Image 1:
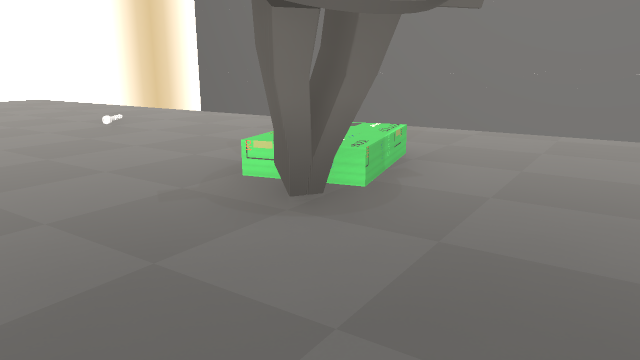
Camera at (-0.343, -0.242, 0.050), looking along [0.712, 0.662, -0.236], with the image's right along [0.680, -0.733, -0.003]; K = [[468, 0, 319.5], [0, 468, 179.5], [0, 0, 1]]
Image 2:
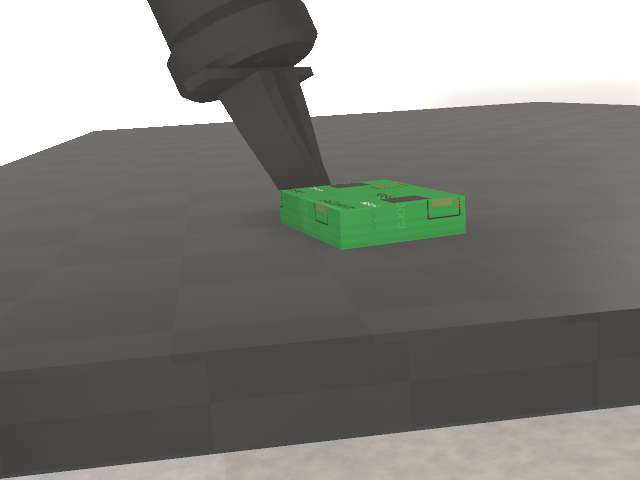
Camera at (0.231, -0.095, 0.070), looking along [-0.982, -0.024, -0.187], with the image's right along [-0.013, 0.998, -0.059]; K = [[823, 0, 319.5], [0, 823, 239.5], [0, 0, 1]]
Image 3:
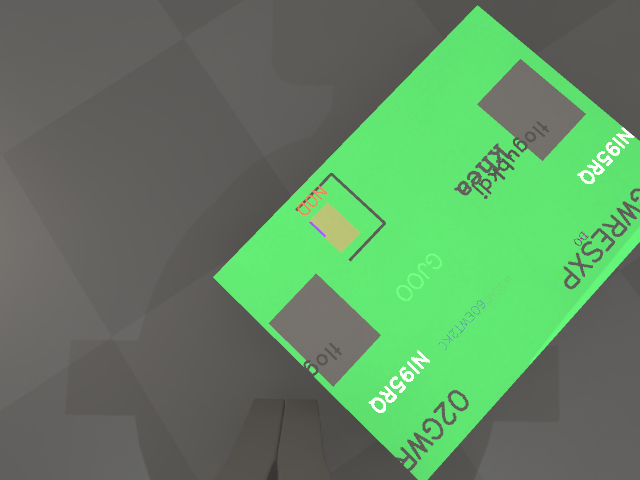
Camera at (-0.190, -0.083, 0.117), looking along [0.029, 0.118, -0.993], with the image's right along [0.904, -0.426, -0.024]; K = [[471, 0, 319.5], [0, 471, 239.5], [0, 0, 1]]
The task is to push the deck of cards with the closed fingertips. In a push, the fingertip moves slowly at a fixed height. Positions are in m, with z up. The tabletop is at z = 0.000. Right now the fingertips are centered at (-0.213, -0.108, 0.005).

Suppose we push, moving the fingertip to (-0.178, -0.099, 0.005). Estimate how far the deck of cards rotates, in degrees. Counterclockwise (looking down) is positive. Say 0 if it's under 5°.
10

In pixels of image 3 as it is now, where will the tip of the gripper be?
(409, 336)
